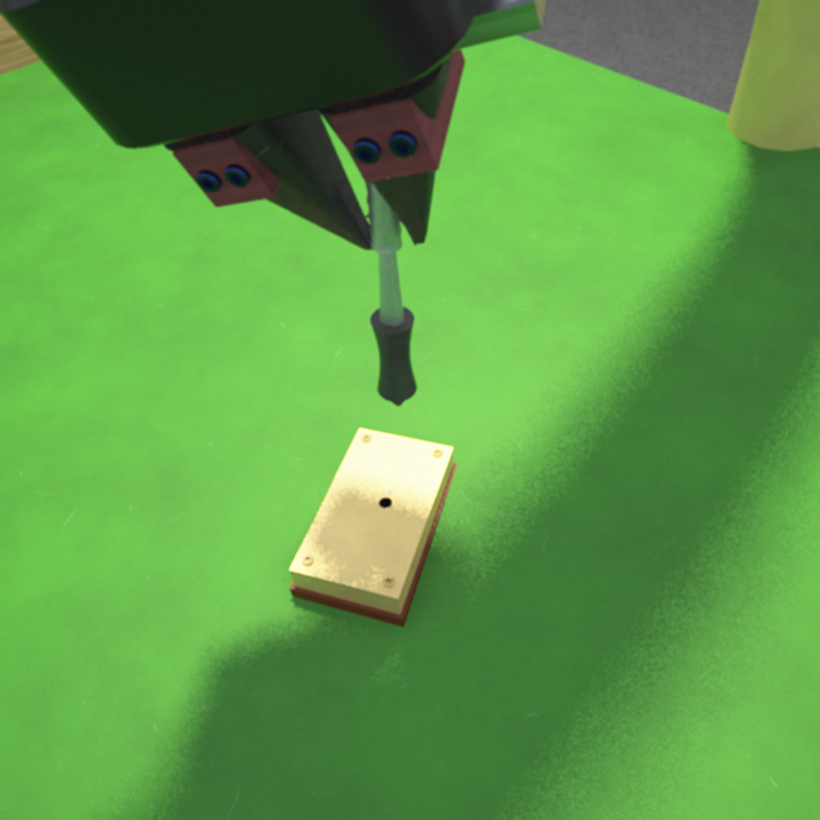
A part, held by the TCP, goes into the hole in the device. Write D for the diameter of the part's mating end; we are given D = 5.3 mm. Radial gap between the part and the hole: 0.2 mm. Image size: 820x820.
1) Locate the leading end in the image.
(398, 403)

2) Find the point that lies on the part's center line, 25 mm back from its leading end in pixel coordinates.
(394, 350)

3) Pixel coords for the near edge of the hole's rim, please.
(386, 508)

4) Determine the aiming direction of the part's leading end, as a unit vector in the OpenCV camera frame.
[0.04, 0.66, 0.75]

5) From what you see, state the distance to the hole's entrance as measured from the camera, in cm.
28.5 cm

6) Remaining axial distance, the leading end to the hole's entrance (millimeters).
63 mm

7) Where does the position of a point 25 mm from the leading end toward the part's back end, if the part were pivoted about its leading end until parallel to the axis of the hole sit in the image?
(393, 348)

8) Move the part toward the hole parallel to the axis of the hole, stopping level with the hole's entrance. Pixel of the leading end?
(407, 511)

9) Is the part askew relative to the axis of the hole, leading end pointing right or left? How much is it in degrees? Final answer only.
0.6° left

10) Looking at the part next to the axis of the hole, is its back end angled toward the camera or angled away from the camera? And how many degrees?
2.9° toward

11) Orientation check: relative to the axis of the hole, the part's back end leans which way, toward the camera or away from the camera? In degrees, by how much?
2.9° toward

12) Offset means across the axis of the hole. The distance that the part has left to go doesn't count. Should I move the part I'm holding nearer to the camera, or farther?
I should move it farther.

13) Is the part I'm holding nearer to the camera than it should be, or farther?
It's nearer than it should be.

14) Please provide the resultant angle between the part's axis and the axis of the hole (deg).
3.0

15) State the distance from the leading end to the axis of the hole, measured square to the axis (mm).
10
